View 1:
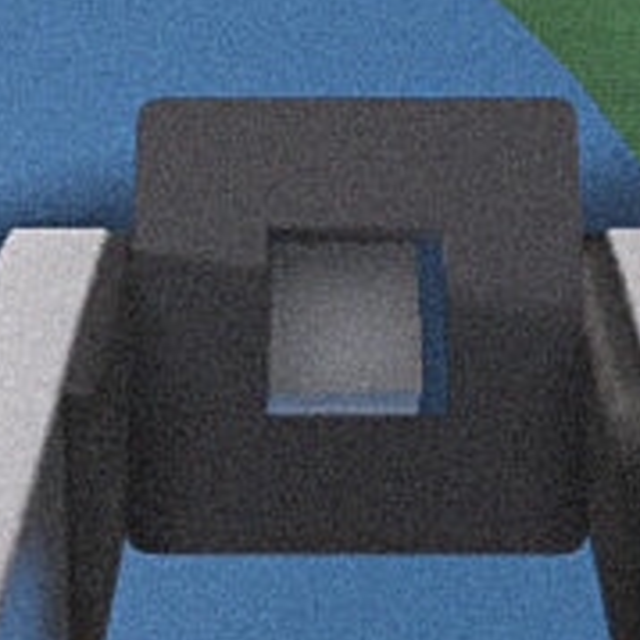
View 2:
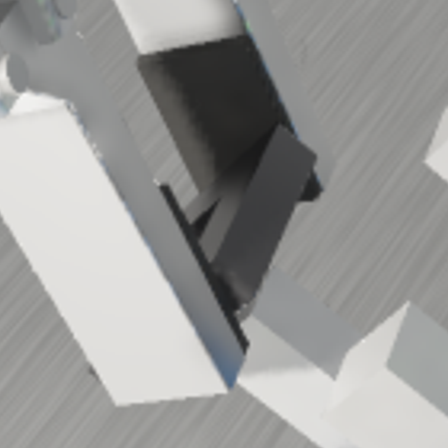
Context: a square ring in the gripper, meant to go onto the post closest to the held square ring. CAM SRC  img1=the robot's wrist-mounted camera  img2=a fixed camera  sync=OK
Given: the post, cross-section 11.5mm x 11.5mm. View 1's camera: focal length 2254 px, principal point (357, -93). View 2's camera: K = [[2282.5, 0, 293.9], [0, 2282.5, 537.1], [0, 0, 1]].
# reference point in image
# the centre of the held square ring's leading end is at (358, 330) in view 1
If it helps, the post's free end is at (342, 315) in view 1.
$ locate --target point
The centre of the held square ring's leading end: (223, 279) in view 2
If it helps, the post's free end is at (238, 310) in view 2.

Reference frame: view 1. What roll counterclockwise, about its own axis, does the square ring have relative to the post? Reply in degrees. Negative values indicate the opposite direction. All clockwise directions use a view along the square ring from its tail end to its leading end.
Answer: -2

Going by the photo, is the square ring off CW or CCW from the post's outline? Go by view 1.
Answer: It's off 2° CW.

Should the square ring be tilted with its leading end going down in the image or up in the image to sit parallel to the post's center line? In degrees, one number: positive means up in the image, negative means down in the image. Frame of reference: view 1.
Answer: -1

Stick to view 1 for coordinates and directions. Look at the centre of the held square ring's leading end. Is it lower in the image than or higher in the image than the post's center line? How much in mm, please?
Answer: lower, 1.6 mm

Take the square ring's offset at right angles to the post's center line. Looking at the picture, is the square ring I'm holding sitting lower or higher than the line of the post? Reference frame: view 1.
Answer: lower

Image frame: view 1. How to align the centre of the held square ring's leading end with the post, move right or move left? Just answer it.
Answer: left

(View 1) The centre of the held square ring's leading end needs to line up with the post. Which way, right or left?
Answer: left

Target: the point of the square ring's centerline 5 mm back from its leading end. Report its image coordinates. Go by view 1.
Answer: (357, 322)

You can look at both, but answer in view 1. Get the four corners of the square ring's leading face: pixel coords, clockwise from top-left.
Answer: (147, 117), (569, 116), (581, 555), (136, 555)

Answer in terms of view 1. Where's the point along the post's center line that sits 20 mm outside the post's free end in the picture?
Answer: (340, 277)

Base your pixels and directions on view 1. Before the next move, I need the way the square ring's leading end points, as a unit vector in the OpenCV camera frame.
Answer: [0.01, 0.29, 0.96]

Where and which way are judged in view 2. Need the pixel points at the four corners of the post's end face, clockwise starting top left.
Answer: (227, 305), (274, 263), (250, 314), (203, 356)

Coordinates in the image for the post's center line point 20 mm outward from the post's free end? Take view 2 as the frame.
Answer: (126, 221)

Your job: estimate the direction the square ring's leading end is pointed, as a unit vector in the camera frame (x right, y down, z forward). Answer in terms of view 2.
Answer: [0.76, 0.57, 0.30]

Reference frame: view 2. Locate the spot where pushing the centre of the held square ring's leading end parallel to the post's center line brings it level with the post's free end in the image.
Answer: (248, 299)

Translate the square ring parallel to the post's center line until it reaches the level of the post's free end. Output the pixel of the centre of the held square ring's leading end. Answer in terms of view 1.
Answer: (358, 337)

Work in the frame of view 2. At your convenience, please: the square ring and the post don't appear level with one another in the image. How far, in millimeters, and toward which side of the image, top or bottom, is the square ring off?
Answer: Toward the top, 2.0 mm
